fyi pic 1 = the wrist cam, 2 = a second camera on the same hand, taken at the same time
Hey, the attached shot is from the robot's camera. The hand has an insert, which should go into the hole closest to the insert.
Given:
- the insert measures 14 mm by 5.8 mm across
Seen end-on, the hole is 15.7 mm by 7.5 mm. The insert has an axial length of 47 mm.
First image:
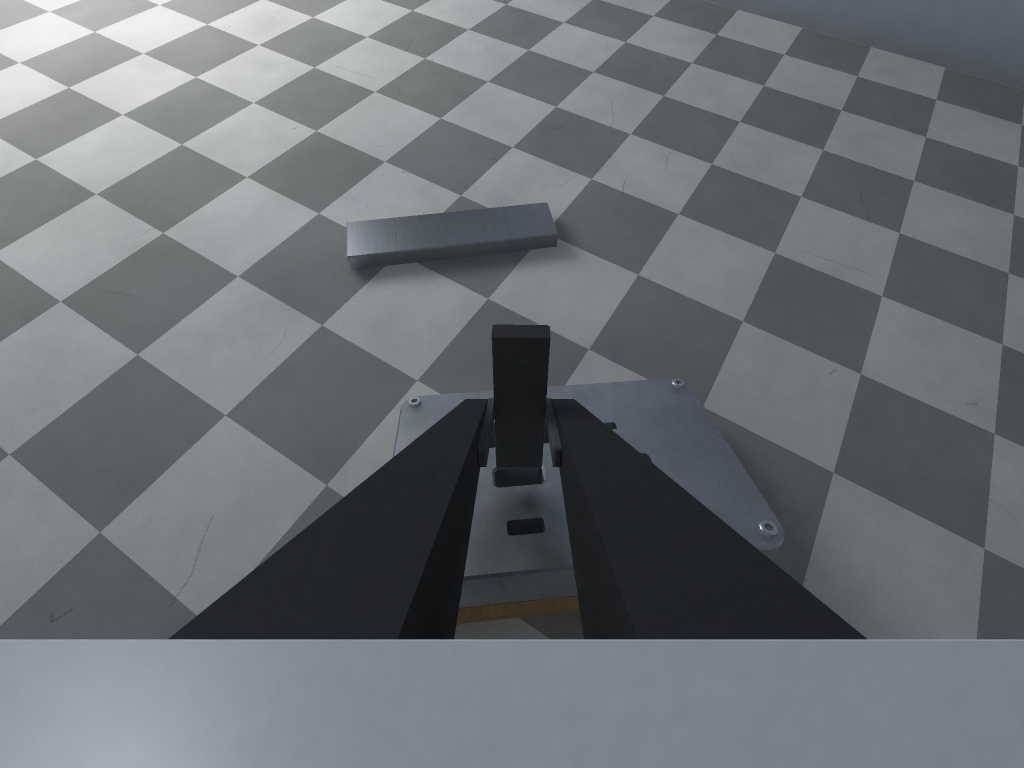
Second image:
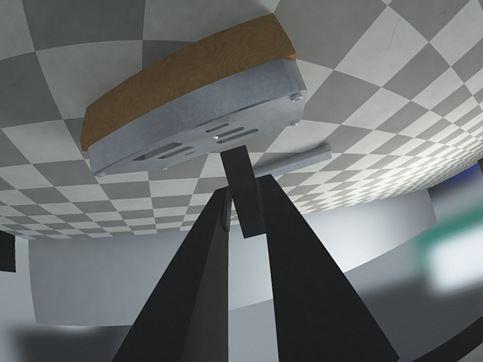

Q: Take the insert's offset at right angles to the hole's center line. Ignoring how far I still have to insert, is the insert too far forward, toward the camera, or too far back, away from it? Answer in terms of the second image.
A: It's too far forward.

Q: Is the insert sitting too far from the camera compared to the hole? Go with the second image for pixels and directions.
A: No

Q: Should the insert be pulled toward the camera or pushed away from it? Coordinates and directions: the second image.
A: pushed
